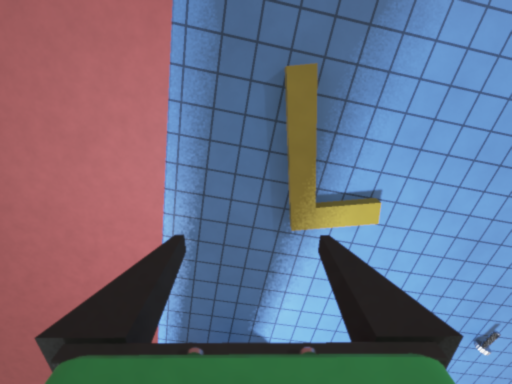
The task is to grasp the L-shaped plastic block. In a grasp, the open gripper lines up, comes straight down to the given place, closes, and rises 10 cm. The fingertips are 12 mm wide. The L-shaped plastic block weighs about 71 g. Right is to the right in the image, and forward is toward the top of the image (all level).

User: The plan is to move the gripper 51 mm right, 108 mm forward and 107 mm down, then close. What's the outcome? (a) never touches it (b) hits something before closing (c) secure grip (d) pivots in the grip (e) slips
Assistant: c

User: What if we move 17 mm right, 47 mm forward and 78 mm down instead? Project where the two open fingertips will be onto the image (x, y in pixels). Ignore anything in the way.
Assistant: (224, 140) and (320, 141)

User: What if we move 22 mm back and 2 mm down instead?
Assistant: (190, 269) and (314, 269)
